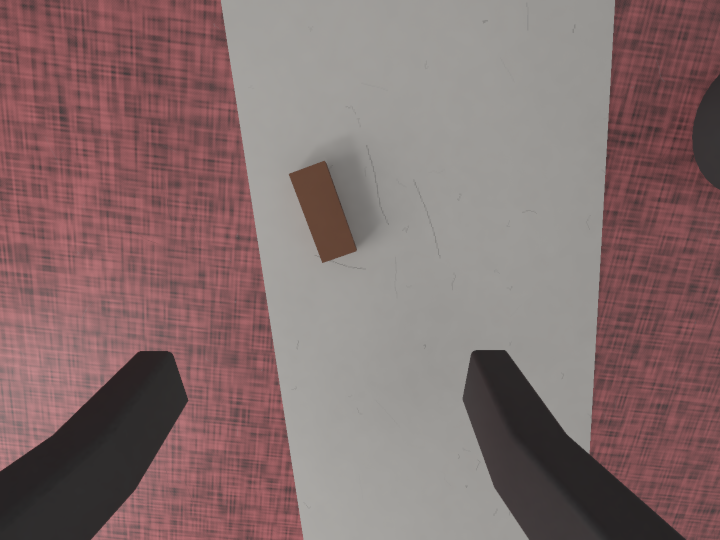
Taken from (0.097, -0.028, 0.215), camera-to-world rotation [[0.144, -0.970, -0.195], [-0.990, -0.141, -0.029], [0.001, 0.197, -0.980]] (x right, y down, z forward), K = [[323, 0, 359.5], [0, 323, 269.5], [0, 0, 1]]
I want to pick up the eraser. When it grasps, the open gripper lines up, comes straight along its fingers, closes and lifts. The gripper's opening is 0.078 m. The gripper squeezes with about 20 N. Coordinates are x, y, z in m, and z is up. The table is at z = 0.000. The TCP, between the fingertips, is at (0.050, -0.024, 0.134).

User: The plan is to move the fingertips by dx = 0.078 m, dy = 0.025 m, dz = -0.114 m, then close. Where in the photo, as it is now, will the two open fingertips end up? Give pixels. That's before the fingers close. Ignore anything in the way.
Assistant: (250, 144) and (387, 143)

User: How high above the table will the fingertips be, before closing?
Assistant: 0.020 m

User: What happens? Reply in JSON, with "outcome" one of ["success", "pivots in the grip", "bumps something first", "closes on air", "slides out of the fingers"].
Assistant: {"outcome": "closes on air"}

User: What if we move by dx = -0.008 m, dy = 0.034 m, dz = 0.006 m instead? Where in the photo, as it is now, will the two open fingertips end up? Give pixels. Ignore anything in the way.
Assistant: (32, 400) and (336, 399)

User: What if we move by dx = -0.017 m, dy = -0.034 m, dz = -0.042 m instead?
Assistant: (318, 372) and (506, 371)
